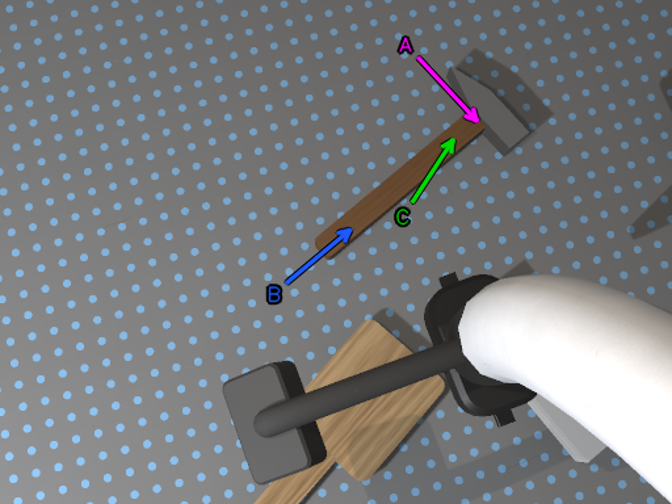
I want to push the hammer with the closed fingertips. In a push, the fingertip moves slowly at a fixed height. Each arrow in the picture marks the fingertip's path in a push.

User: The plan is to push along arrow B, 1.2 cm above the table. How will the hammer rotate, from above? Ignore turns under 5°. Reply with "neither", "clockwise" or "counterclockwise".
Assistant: neither
